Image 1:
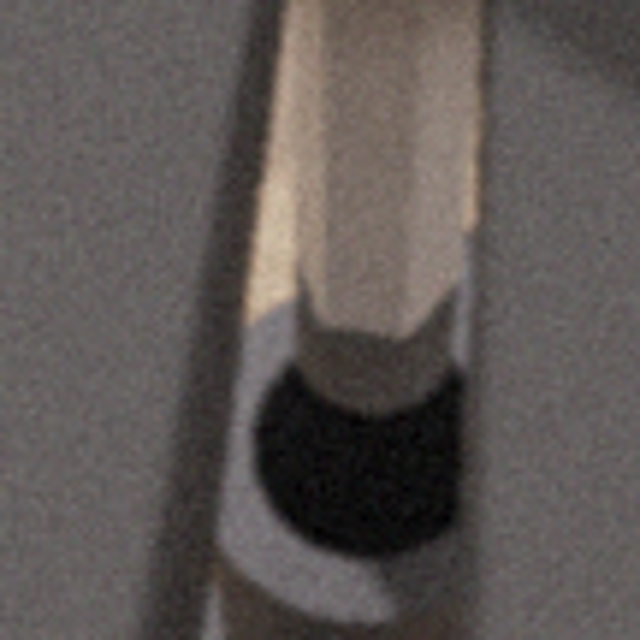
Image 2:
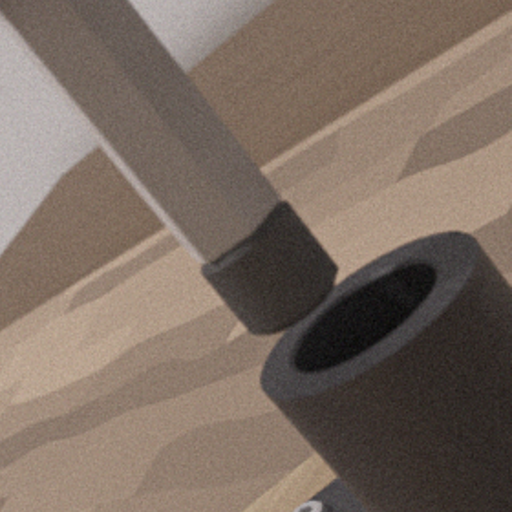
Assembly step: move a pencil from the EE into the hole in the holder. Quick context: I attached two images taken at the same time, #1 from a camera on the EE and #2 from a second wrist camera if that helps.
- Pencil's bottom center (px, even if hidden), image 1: (373, 342)
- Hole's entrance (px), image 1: (370, 441)
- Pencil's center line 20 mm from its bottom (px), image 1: (380, 164)
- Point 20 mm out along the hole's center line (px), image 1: (361, 278)
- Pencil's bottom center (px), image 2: (298, 307)
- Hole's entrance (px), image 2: (359, 316)
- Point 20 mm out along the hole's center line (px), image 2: (219, 142)
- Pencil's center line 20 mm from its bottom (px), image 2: (161, 136)
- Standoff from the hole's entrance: 3.1 mm
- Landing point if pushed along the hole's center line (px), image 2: (318, 331)
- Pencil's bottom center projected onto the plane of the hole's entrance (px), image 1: (374, 366)
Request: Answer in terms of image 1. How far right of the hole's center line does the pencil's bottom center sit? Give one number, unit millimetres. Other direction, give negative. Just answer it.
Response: +0.5
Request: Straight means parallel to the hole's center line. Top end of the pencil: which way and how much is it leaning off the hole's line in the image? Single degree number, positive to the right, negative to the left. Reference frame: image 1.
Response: 2°
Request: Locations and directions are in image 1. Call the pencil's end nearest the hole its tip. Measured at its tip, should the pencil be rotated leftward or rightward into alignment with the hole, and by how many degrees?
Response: Rightward, 2°
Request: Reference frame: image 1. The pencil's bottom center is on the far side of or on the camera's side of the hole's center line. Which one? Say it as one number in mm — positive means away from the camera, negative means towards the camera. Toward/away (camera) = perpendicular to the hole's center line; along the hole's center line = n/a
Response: +4.3
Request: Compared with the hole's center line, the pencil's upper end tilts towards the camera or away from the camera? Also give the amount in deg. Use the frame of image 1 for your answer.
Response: 1° away
